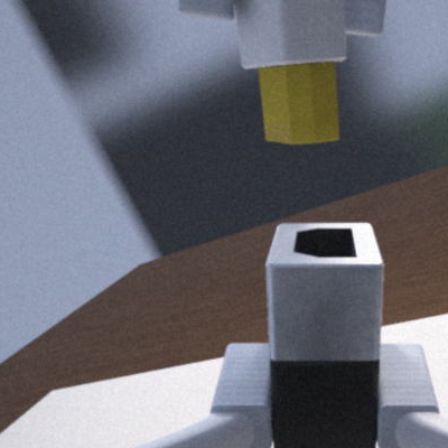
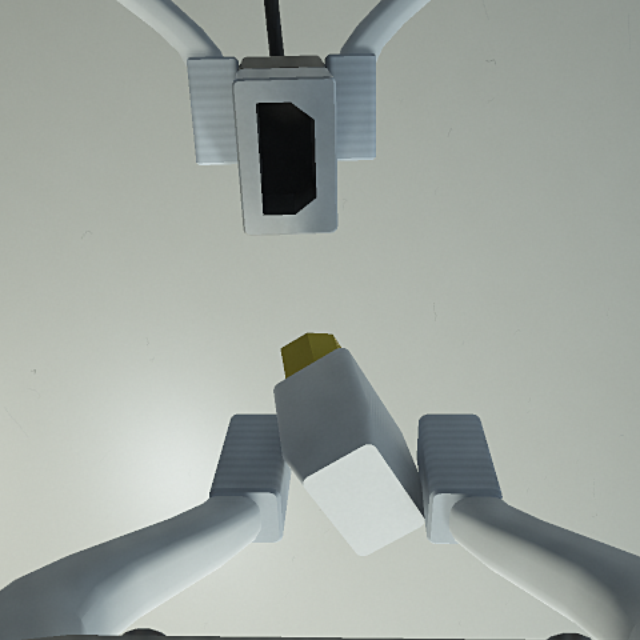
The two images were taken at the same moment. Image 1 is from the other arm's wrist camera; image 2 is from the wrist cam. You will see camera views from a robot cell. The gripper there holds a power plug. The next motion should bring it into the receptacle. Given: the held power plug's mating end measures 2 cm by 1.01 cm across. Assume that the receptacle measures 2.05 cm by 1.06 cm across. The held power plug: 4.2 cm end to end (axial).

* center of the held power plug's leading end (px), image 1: (298, 139)
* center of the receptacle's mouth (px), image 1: (324, 241)
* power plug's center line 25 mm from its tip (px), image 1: (288, 16)
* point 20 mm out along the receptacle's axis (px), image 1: (324, 122)
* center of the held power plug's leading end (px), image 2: (328, 372)
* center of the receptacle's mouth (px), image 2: (287, 160)
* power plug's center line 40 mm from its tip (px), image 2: (363, 495)
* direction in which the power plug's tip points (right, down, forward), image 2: [-0.14, -0.50, 0.86]
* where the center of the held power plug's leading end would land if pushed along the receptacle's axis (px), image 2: (323, 342)
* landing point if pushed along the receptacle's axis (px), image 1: (299, 200)
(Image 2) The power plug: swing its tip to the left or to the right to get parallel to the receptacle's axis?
right
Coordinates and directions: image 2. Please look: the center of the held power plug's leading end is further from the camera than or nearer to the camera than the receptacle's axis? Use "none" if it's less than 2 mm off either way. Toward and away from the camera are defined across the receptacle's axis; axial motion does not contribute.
further
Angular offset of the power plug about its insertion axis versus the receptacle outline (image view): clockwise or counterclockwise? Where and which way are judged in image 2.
counterclockwise
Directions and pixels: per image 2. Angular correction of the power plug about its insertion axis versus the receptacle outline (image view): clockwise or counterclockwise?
clockwise
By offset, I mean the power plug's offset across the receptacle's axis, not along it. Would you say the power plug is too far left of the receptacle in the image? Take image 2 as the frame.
No
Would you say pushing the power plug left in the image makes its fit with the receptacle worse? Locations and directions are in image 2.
No
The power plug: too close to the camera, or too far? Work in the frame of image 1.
Too far
